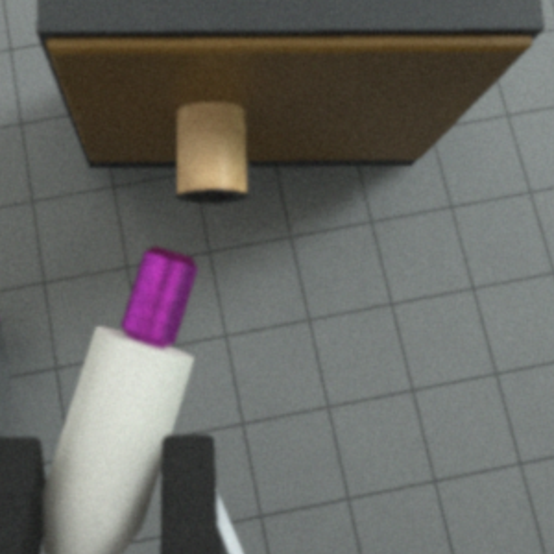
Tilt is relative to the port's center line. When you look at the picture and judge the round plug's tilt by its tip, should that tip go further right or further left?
The tip should go further left.
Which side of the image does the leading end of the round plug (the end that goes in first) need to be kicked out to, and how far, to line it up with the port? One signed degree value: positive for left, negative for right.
18.1°
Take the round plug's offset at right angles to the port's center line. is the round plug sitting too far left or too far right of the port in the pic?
too far left
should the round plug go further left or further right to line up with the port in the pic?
further right
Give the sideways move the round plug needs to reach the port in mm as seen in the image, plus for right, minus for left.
+6.3 mm
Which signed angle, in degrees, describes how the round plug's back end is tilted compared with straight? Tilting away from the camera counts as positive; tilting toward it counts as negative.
+7.2°
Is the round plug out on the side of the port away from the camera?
No
